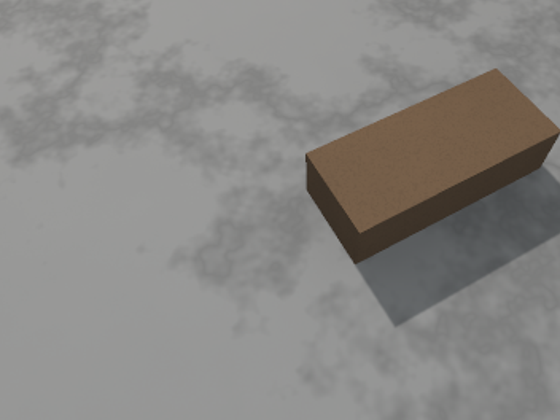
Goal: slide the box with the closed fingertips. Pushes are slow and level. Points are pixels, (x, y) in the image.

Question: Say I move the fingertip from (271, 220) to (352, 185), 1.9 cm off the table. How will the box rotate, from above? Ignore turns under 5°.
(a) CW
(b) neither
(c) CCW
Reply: b
